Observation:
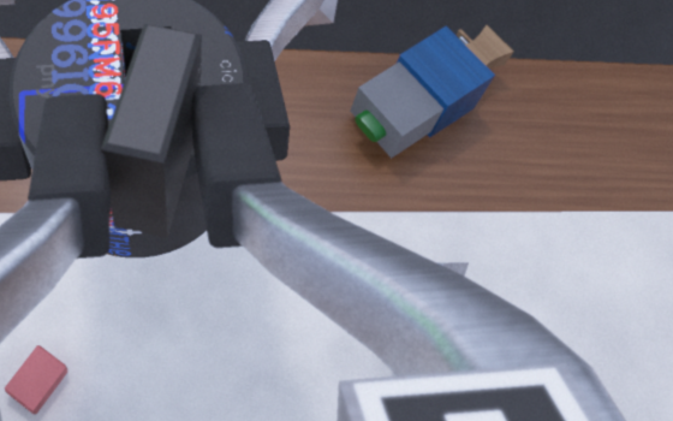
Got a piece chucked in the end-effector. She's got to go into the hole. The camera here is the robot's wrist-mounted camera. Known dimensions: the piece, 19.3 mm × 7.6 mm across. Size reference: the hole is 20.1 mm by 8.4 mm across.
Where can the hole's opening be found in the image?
(149, 80)
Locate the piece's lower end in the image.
(158, 173)
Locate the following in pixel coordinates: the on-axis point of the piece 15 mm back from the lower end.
(155, 117)
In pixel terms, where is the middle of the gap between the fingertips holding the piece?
(150, 120)
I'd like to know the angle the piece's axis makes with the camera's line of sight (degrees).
29
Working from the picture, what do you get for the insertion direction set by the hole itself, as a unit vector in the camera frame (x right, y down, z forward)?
[0.02, 0.48, 0.88]
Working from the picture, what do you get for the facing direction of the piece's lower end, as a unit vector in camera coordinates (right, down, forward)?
[0.03, 0.56, 0.83]
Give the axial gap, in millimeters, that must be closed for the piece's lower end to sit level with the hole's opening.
5 mm
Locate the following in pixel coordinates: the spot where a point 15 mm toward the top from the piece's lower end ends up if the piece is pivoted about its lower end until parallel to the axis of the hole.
(155, 126)
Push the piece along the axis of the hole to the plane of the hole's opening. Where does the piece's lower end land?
(159, 188)
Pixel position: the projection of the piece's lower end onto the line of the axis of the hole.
(148, 63)
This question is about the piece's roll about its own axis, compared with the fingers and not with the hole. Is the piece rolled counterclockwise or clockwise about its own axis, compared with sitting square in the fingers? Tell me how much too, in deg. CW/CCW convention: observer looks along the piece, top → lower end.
18° clockwise
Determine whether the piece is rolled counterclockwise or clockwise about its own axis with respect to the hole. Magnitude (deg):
18° clockwise
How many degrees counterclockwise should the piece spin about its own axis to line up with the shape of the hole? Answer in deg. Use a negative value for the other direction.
18
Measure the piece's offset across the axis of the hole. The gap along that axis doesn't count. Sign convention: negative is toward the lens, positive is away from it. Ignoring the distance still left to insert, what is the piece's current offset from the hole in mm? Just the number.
-19
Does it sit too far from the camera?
No.
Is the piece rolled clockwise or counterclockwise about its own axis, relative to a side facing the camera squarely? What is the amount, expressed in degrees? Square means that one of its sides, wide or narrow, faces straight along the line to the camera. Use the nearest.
18° clockwise
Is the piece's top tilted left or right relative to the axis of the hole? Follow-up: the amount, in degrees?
0°
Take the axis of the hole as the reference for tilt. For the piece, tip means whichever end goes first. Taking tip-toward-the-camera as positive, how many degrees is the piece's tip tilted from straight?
5 degrees
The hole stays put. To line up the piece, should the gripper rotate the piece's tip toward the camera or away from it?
Rotate the tip 5° away from the camera.
